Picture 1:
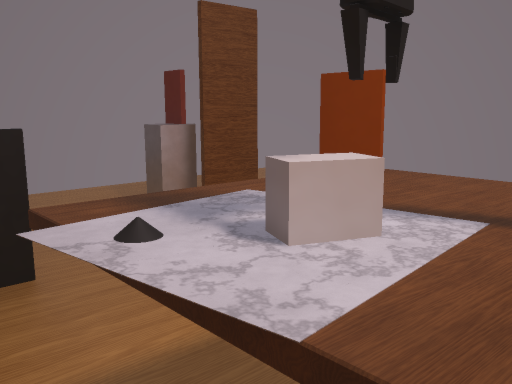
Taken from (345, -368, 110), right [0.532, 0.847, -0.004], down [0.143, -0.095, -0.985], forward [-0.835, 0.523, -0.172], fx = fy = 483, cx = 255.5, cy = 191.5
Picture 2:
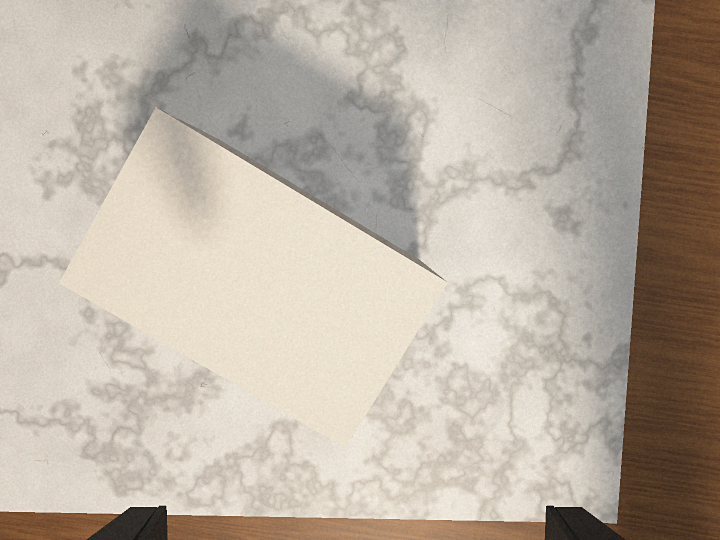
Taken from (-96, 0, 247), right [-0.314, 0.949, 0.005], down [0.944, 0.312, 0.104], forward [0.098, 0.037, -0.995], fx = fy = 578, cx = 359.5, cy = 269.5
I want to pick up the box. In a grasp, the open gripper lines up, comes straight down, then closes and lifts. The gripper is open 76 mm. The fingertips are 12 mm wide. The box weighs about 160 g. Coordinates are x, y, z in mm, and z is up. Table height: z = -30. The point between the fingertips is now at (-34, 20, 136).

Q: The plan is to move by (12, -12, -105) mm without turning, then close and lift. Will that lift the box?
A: No
